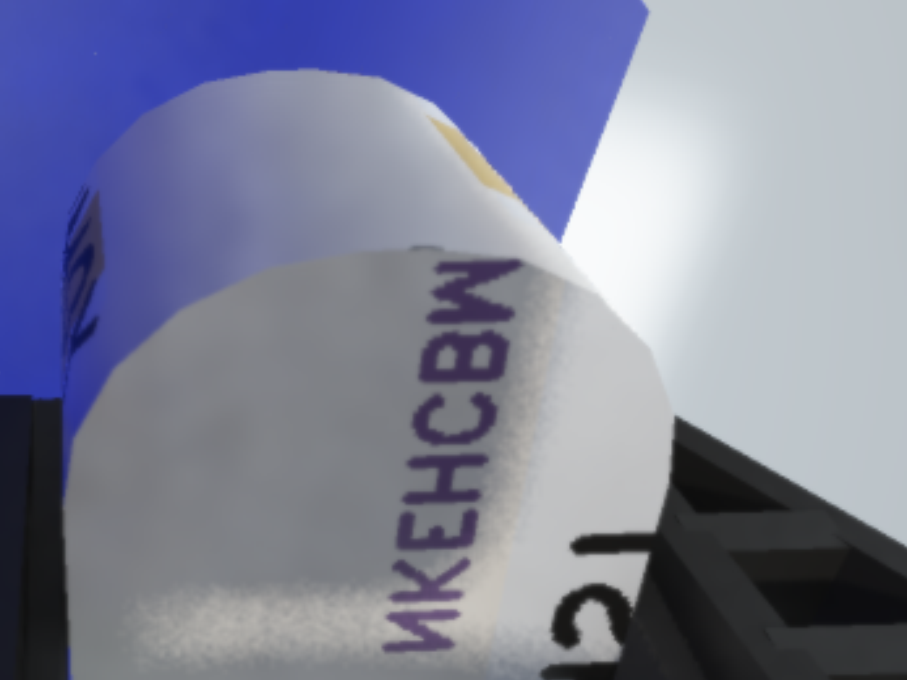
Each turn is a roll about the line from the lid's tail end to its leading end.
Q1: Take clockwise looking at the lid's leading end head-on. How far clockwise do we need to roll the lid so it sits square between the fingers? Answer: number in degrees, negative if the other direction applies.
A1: 0
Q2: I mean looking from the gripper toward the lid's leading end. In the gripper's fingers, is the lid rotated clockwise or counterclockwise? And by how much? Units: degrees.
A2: 0°
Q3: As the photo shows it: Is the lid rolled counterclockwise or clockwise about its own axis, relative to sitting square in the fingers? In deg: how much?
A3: 0°
